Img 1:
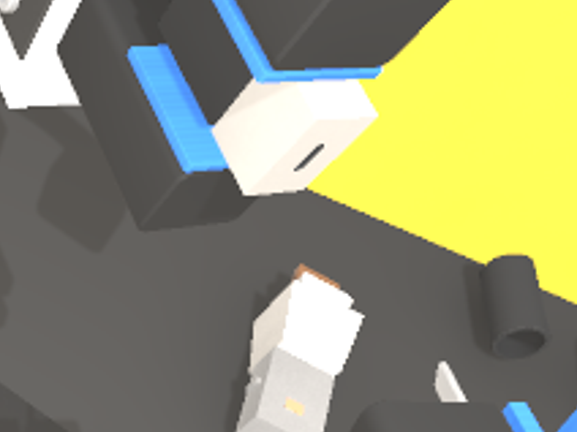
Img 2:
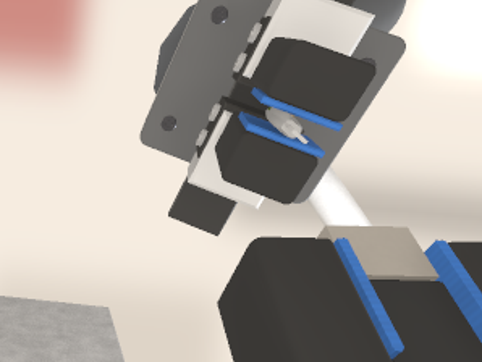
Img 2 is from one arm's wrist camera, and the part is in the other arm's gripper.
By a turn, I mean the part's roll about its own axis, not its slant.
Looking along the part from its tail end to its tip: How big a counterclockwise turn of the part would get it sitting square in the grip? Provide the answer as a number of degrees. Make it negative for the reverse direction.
-19

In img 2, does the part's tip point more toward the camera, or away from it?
toward
